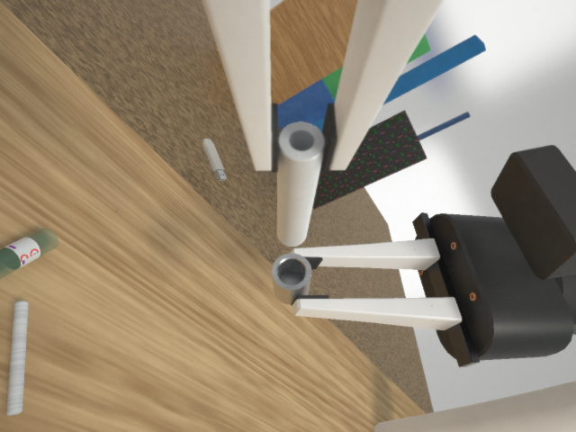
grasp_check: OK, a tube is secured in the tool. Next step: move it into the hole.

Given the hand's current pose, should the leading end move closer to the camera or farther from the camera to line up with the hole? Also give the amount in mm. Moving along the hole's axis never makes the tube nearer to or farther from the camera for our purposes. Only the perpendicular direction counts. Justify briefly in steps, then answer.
Leading end at (291, 232), hole at (291, 270)
Gap along the axis ≈ 27.2 mm
Pushed straight in, it lands at (291, 256)
Its miss has a component of 14.2 px farther from the camera
Scale that way ≈ 1.64 px/mm
Offset = 14.2 / 1.64 = 8.7 mm
Final answer: 8.7 mm closer
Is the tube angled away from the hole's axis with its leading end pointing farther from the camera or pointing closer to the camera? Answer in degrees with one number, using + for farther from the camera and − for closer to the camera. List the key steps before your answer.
If it were straight, the tube would be seen about 30° from end-on
It's seen about 22° from end-on
Its back end leans 30 - 22 = 8° closer to the camera, so its leading end points farther from the camera
Final answer: 8
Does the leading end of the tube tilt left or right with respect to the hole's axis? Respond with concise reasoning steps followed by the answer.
Leading end at (291, 232)
50 mm back along its center line: (297, 184)
If it were straight, that would be at (293, 168)
The difference has a component of 4.1 px right
At about 2.6 px/mm, that's 4.1 / 2.6 = 1.6 mm
Its back end leans asin(1.6 / 50) = 2° that way, so its leading end points left
Final answer: left
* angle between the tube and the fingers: 2°
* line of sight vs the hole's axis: 24°
